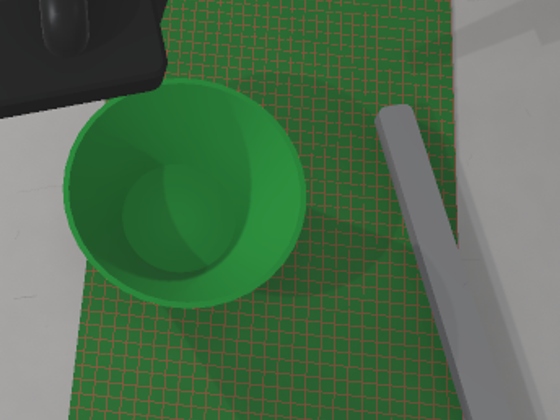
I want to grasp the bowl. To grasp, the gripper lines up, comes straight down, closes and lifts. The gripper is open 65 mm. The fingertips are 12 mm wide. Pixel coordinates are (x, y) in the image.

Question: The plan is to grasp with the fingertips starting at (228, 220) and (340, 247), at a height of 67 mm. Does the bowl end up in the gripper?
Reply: No.
